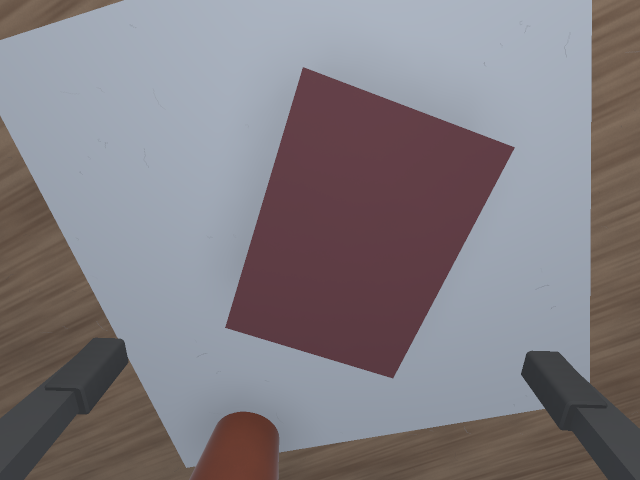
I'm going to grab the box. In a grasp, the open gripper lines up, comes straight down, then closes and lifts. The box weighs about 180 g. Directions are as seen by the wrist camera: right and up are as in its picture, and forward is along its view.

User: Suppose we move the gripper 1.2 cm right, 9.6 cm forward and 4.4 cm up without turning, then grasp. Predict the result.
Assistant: A finger hits the box on the way in.
